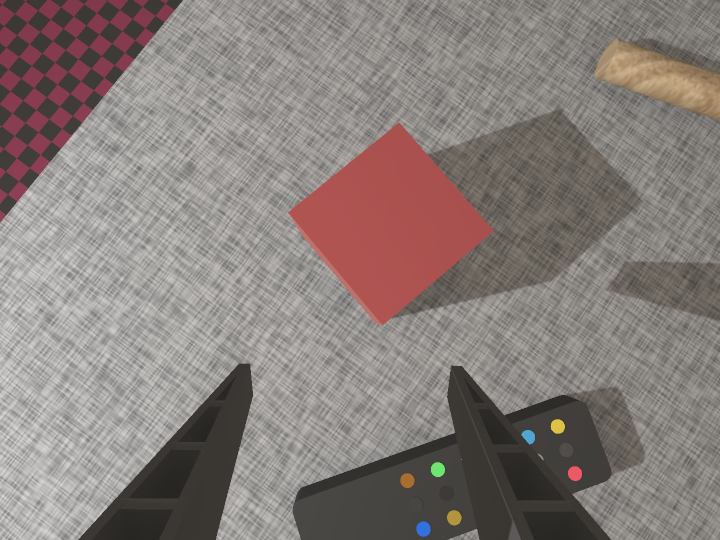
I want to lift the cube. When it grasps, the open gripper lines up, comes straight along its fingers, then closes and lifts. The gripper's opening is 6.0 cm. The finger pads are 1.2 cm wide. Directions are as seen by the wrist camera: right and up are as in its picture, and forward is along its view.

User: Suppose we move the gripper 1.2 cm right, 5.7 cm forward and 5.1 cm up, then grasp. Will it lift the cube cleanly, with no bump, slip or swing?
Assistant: No.

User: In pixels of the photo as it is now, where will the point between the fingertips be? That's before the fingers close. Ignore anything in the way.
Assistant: (382, 229)

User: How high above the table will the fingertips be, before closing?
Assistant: 5.6 cm
